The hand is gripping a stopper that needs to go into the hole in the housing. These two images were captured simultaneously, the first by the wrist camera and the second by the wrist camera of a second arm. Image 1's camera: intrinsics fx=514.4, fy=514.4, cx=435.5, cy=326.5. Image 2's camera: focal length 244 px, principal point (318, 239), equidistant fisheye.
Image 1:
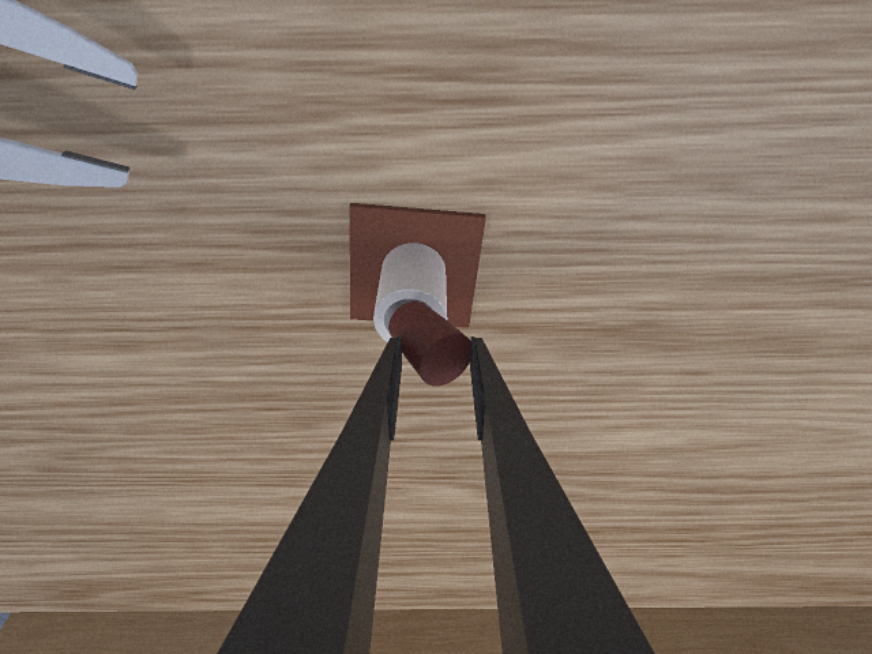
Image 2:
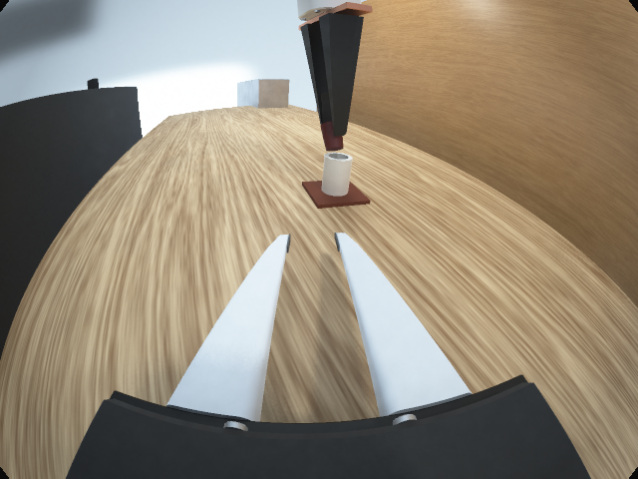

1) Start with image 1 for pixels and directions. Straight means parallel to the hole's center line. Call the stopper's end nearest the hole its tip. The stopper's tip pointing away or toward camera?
away
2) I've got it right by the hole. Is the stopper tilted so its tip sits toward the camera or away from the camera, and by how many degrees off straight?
Tip away from the camera, 3°
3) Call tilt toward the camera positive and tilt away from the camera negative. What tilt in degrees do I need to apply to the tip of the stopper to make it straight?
+3°
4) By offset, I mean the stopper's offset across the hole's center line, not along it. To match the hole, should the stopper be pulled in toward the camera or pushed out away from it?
Pushed out
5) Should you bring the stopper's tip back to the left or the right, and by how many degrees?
The right, 30°
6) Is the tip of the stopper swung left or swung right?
It's swung left.
